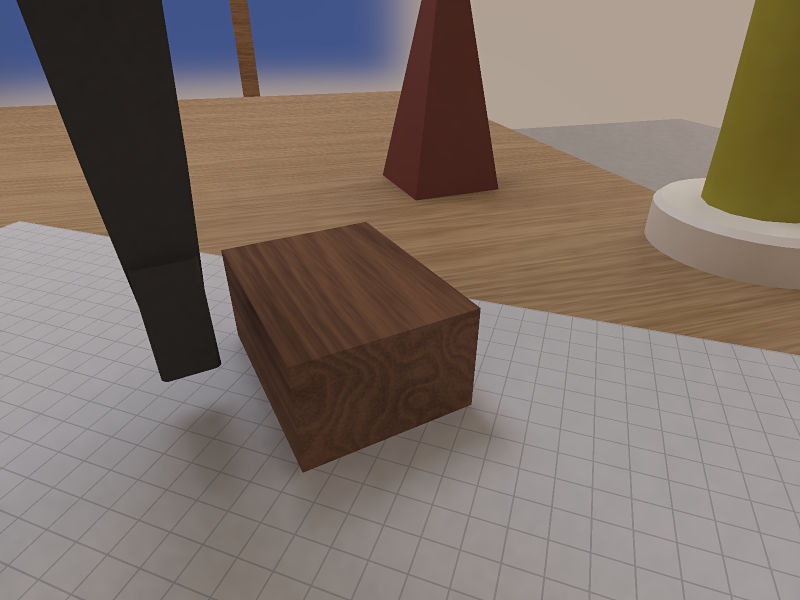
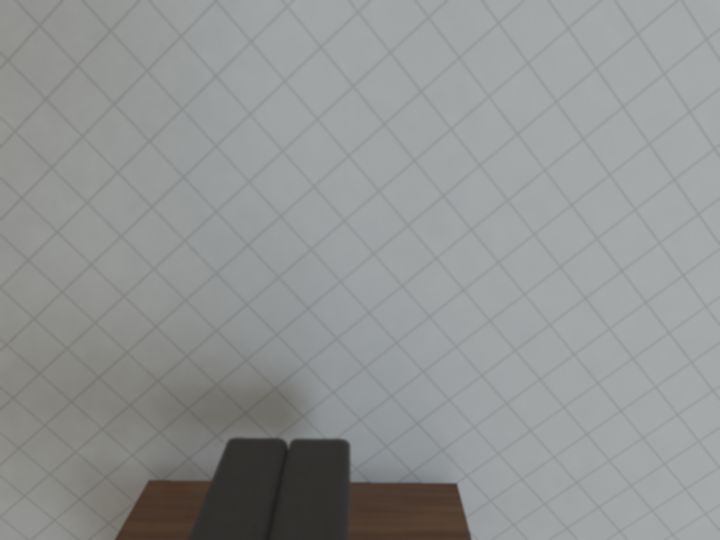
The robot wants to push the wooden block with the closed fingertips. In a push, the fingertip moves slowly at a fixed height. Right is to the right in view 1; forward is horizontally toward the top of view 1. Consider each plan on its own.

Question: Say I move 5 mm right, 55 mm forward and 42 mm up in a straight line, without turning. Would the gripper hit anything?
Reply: No.

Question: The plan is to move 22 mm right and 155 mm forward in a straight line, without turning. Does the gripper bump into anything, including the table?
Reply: Yes

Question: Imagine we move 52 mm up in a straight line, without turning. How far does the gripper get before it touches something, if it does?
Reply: All the way

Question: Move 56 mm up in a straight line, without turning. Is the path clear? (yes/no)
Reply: yes

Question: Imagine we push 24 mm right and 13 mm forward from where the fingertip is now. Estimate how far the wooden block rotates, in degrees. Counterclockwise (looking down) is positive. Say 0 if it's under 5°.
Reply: 0

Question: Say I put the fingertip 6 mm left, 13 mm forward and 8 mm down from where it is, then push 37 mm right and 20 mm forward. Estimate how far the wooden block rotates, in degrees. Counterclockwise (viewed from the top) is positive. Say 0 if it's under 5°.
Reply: -19

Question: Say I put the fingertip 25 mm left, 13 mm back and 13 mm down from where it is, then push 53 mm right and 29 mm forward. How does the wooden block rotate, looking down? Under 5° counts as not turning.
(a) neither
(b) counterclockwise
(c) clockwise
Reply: a

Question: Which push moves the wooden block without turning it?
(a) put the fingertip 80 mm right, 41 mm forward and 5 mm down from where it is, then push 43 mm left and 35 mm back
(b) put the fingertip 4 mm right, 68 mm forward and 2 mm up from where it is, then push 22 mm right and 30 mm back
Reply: (b)

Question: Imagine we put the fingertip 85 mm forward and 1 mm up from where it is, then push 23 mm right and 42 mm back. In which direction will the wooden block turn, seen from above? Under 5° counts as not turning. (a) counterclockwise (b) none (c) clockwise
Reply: b

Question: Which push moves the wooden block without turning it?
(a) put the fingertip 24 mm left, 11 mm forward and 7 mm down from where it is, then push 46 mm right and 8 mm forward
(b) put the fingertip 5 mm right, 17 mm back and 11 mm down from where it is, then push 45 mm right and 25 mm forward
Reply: (a)
